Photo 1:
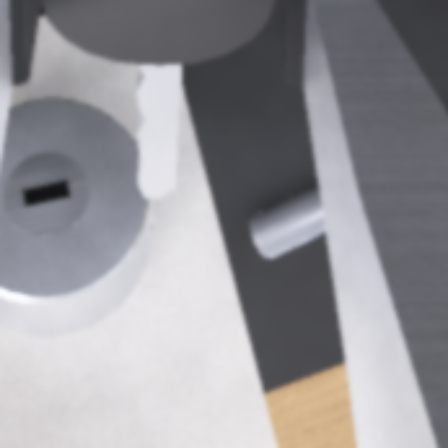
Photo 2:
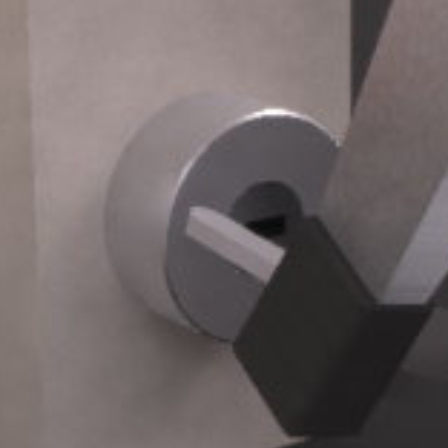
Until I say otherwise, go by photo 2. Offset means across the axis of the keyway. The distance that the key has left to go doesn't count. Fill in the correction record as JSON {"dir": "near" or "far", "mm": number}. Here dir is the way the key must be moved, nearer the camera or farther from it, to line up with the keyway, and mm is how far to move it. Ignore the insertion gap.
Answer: {"dir": "far", "mm": 15.2}
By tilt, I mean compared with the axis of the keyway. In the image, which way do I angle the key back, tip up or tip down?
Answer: Tip down
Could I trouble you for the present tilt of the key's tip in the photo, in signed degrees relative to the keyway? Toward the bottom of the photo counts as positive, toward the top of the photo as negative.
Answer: -5.7°
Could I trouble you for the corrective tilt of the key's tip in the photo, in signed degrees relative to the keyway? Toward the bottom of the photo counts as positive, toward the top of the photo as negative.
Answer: +5.7°
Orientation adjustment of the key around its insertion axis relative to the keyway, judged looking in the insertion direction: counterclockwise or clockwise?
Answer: counterclockwise
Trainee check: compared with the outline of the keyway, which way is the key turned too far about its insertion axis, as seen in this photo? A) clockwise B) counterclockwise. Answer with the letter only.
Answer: A
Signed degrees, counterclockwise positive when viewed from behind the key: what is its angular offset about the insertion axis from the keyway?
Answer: -13.0
